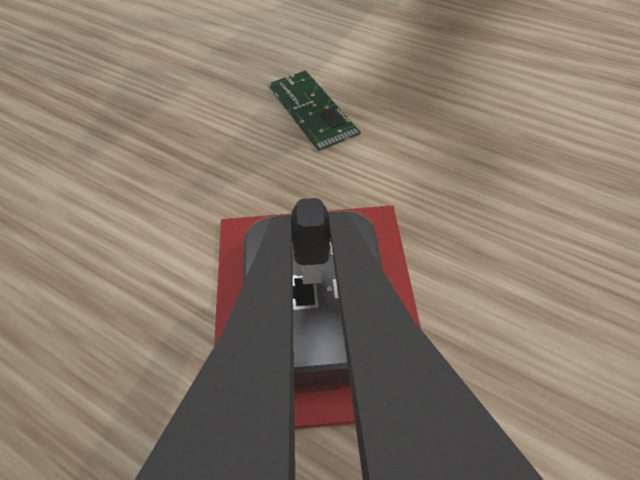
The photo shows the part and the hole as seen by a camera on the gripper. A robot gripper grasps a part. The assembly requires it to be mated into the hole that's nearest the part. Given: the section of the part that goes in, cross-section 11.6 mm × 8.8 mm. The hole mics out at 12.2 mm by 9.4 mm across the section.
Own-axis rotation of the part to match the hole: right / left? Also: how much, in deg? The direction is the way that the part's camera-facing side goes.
right, 1°
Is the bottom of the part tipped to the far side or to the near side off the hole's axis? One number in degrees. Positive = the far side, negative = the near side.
-1
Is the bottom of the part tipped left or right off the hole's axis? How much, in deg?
left, 2°
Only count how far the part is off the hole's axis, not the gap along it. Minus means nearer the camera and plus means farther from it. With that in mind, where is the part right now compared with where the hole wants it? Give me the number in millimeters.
+4.1 mm
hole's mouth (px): [304, 291]
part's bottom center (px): [311, 270]
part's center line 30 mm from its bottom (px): [310, 217]
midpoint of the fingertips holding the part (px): [310, 220]
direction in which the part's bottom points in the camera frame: [-0.01, 0.60, 0.80]
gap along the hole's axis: 7.7 mm
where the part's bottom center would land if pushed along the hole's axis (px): [312, 280]
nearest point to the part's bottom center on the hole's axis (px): [303, 280]
